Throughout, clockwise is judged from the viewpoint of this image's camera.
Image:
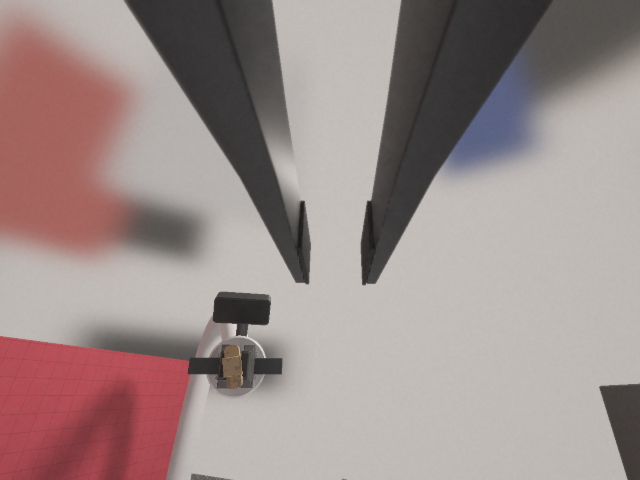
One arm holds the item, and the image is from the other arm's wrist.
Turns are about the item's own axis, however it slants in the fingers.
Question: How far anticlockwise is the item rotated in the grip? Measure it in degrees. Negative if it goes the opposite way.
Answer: 11

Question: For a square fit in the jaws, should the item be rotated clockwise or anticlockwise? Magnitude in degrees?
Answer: clockwise, 11°
